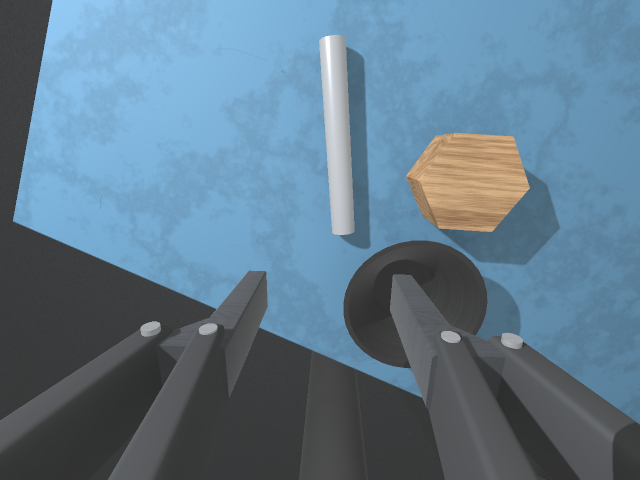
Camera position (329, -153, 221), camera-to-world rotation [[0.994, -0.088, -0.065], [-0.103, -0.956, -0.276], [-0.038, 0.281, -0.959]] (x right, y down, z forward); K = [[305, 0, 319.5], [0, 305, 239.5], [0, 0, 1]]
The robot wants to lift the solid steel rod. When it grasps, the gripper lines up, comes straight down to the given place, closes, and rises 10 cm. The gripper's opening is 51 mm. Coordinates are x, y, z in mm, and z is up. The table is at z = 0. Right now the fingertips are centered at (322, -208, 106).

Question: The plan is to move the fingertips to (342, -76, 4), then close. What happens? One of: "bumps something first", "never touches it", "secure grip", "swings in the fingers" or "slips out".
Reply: never touches it
